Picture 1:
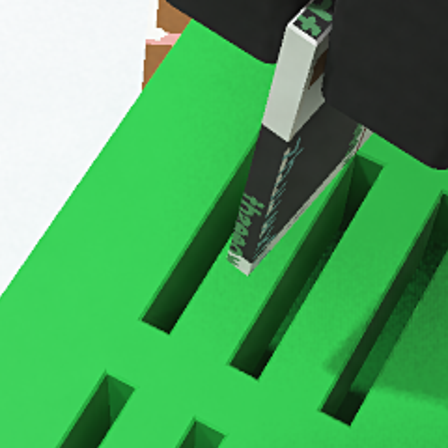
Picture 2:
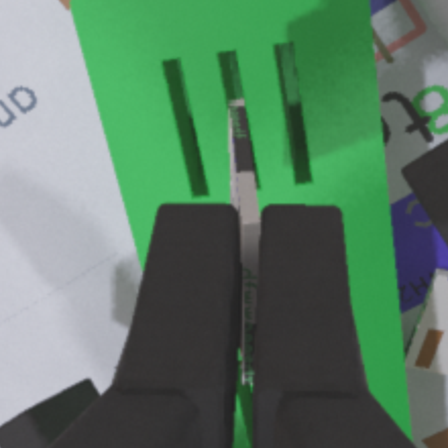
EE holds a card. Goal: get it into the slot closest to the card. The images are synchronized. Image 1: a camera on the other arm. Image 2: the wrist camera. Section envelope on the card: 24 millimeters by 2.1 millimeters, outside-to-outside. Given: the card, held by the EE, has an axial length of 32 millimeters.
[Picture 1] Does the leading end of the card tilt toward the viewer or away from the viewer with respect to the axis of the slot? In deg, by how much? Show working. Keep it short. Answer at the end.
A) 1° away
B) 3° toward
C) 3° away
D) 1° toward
If it were straight, the card would be seen about 33° from end-on
It's seen about 30° from end-on
Its back end leans 33 - 30 = 3° toward the viewer, so its leading end points away from the viewer
Answer: C
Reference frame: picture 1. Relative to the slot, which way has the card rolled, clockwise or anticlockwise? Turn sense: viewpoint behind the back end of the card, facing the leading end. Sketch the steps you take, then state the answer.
Across its leading end, its midline runs from (318, 156) to (339, 171)
Matched to the slot, that would run from (317, 158) to (340, 170)
So it's rolled about 9° clockwise
Answer: clockwise
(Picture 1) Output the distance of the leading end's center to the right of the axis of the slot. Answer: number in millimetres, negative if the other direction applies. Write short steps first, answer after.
Leading end at (329, 164), slot at (309, 261)
Gap along the axis ≈ 16.3 mm
Pushed straight in, it lands at (310, 263)
Its miss has a component of 2.0 px to the right
Scale that way ≈ 11.33 px/mm
Offset = 2.0 / 11.33 = 0.2 mm
Answer: +0.2
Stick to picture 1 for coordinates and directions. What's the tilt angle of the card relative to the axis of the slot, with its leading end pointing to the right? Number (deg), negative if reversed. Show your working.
Leading end at (329, 164)
10 mm back along its center line: (352, 98)
If it were straight, that would be at (342, 90)
The difference has a component of 11.2 px to the right
At about 13.8 px/mm, that's 11.2 / 13.8 = 0.8 mm
Its back end leans asin(0.8 / 10) = 5° that way, so its leading end points to the left
Answer: -5
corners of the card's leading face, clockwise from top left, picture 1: (405, 58), (426, 73), (247, 277), (226, 261)
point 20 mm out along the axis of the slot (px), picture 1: (332, 135)
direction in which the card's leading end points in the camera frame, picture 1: [-0.04, 0.39, 0.92]
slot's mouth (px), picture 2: (240, 124)
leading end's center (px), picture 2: (237, 174)
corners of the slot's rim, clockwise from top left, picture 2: (217, 53), (235, 50), (260, 189), (244, 191)
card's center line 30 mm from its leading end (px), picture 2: (250, 297)
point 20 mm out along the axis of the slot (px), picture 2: (234, 185)
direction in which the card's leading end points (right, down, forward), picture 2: [-0.06, -0.55, 0.83]
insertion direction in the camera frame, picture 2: [0.03, -0.54, 0.84]
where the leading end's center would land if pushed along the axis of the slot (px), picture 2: (241, 124)
